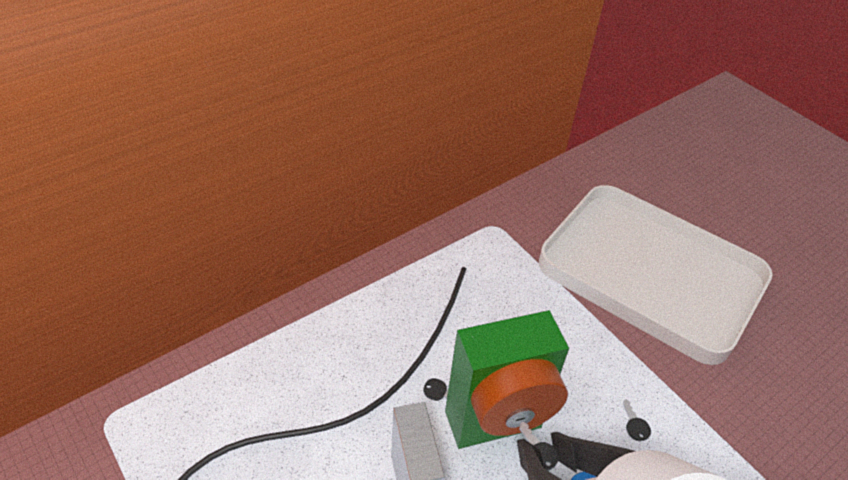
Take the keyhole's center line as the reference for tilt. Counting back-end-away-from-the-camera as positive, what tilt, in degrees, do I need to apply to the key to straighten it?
-5 degrees

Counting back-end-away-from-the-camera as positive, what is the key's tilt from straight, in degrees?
5 degrees

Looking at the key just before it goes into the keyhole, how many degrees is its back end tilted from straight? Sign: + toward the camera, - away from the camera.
-5°

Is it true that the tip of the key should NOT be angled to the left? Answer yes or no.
yes

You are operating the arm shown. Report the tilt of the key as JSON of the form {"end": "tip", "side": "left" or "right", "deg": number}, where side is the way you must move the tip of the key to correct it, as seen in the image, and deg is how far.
{"end": "tip", "side": "right", "deg": 9}

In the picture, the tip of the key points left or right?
left
